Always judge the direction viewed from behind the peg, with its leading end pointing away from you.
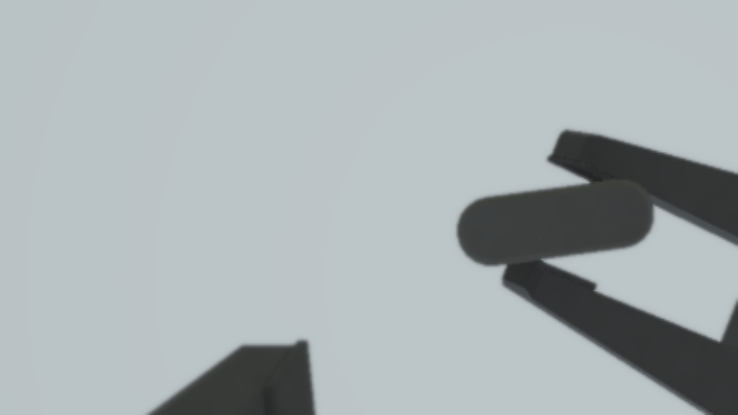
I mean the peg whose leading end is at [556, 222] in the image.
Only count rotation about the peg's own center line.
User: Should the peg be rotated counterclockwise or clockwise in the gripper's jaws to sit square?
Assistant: counterclockwise
